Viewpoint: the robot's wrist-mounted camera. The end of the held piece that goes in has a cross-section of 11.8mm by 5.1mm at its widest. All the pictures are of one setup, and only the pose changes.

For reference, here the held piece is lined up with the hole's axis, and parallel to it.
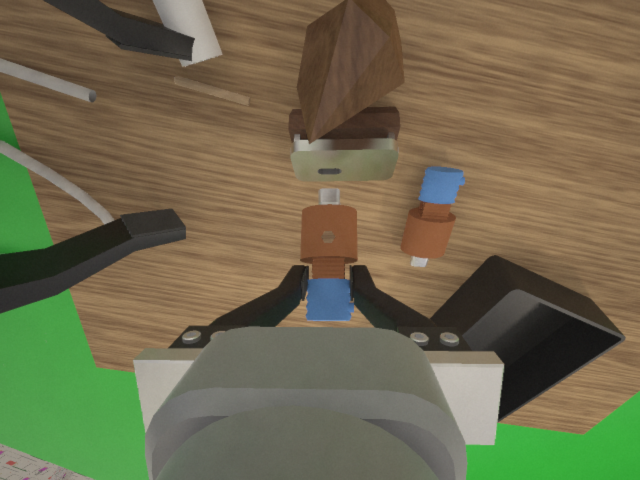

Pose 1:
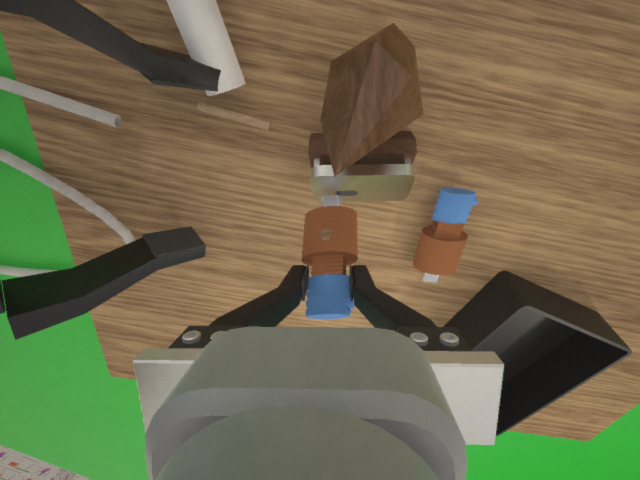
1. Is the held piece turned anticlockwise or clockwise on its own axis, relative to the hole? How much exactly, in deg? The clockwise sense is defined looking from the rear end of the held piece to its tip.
Anticlockwise, 10°
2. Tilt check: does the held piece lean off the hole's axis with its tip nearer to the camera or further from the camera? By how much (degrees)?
Further, 12°
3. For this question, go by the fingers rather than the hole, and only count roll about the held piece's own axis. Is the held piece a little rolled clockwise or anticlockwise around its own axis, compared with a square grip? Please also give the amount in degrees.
Anticlockwise, 10°
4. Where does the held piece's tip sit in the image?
(331, 198)
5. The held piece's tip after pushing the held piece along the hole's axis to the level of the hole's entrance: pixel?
(331, 193)

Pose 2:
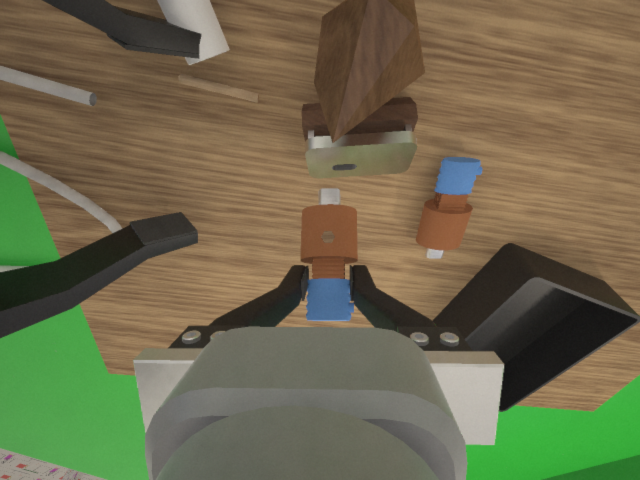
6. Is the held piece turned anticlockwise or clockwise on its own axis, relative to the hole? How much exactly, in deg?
Anticlockwise, 1°
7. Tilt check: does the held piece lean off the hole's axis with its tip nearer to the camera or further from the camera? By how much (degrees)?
Further, 2°
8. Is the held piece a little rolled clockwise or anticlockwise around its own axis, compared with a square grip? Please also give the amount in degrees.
Anticlockwise, 1°
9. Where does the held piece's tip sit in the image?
(329, 190)
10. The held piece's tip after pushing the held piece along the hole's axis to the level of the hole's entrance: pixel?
(328, 172)
